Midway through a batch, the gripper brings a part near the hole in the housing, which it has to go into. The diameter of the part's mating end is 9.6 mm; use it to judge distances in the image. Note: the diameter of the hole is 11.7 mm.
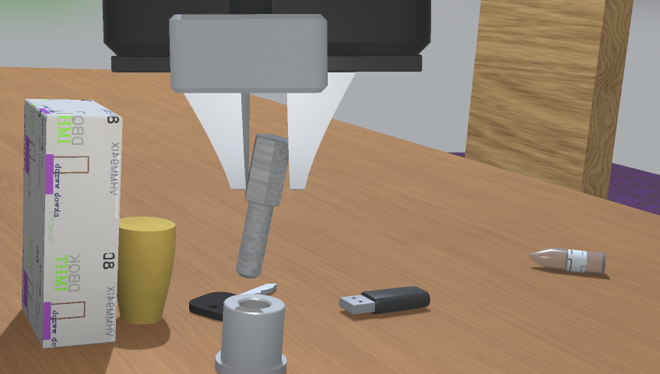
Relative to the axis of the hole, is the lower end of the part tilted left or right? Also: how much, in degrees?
left, 7°
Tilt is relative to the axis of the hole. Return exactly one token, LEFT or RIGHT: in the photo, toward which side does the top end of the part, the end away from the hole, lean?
RIGHT
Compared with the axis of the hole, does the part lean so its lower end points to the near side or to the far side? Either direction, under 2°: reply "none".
none
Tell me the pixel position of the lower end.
x=247, y=275
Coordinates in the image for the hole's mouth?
x=254, y=303
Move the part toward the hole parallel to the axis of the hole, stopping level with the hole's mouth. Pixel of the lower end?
x=245, y=302
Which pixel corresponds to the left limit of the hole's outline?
x=239, y=302
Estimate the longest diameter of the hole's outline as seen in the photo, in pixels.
31 px
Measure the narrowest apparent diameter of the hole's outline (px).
10 px
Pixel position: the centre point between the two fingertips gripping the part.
x=268, y=189
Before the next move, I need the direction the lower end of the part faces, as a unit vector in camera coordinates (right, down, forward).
[-0.20, 0.96, 0.20]
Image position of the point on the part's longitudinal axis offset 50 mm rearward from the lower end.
x=272, y=146
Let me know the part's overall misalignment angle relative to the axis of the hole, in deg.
7°
